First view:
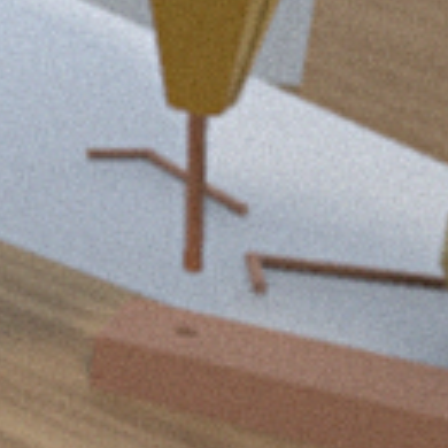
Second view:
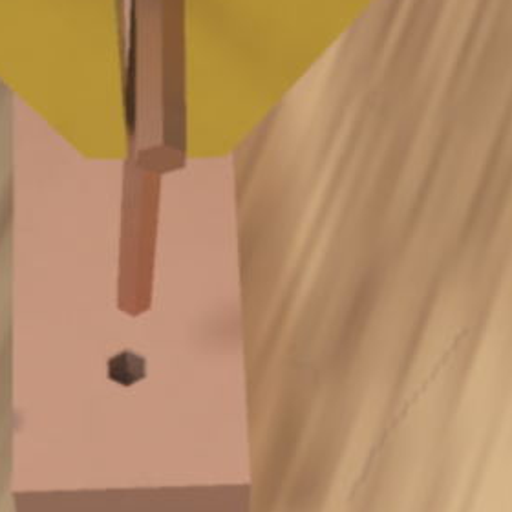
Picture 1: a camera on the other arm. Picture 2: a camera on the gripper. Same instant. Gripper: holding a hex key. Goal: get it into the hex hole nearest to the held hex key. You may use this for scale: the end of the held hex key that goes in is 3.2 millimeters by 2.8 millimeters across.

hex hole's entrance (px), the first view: (186, 331)
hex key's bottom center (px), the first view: (193, 270)
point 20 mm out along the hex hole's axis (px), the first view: (203, 211)
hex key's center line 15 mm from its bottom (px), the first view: (195, 179)
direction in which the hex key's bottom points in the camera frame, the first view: [0.03, 0.96, 0.28]
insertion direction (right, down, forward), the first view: [-0.09, 0.96, 0.27]
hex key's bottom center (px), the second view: (133, 300)
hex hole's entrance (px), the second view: (126, 367)
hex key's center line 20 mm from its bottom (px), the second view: (142, 172)
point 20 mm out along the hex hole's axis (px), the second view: (116, 232)
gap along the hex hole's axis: 10.5 mm
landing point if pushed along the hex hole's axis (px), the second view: (137, 368)
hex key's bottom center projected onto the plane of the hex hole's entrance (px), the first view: (183, 333)
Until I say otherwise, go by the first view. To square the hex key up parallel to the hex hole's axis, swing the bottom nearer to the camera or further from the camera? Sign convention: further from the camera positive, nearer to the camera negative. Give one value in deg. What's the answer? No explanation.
-2
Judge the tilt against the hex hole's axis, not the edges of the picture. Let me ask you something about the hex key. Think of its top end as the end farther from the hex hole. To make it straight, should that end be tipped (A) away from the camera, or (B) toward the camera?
A
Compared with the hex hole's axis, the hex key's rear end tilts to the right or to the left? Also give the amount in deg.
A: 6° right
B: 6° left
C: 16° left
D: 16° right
B
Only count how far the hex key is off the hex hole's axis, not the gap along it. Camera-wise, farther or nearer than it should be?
Nearer
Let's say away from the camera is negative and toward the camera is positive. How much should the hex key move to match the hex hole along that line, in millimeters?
-1.0 mm
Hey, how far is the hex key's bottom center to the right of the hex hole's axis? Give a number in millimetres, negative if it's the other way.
-0.3
